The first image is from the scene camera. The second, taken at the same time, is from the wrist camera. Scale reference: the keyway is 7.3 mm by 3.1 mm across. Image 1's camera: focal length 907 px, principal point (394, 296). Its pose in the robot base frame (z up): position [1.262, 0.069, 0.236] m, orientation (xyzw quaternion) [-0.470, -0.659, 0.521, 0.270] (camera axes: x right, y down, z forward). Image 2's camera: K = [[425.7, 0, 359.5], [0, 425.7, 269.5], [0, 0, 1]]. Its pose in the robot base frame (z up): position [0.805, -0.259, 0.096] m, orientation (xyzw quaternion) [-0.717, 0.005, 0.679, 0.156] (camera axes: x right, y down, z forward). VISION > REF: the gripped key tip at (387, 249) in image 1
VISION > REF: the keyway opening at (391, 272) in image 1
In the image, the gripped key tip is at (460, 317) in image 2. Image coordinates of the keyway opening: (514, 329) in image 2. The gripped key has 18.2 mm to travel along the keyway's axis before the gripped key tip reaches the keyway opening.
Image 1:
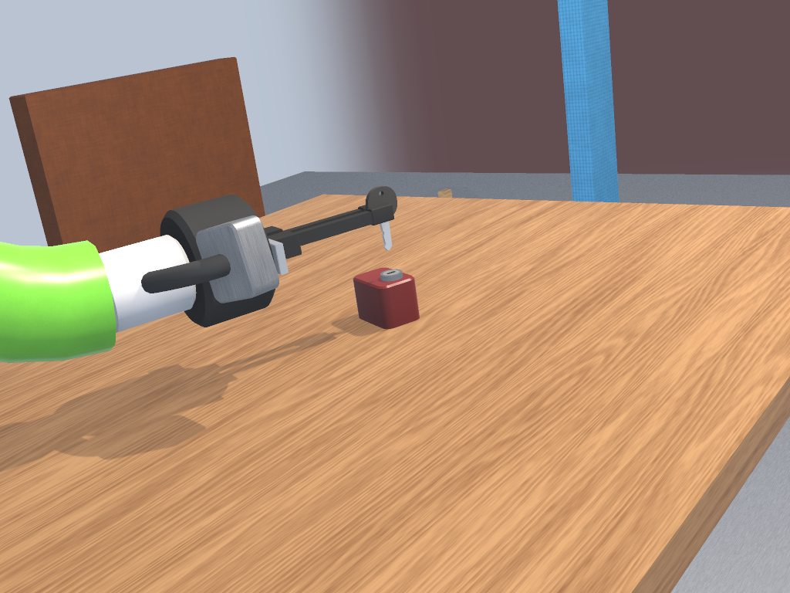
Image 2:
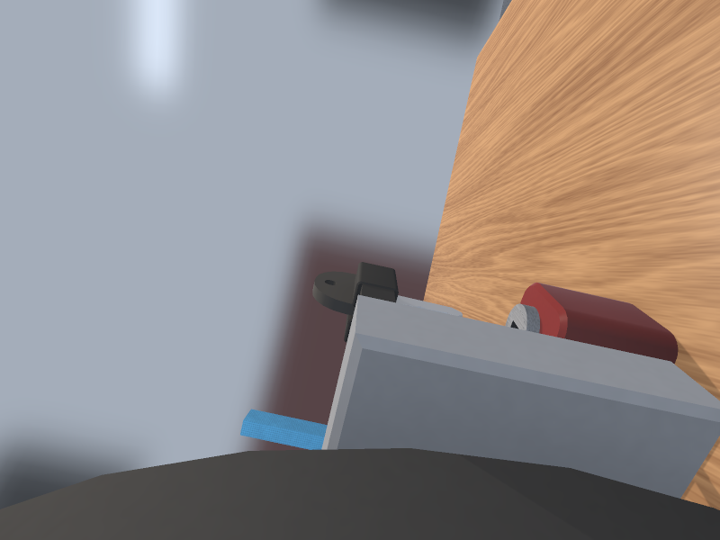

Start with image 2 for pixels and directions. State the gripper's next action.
It's lined up and straight, so push it straight in.
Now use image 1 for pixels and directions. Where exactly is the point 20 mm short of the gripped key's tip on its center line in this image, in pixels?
(384, 224)
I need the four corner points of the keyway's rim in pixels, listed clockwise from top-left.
(386, 273), (394, 271), (396, 271), (388, 274)
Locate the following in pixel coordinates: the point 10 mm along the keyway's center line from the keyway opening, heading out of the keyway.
(389, 260)
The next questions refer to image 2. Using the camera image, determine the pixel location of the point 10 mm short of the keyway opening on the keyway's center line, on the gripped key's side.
(485, 322)
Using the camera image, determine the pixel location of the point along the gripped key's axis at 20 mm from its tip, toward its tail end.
(401, 304)
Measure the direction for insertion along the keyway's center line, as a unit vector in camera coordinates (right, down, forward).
[0.98, 0.22, 0.03]
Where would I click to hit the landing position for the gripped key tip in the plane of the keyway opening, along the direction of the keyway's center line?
(514, 329)
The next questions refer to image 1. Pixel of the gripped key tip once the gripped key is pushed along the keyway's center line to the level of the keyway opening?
(391, 272)
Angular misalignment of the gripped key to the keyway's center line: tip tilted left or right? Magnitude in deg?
0.2° left
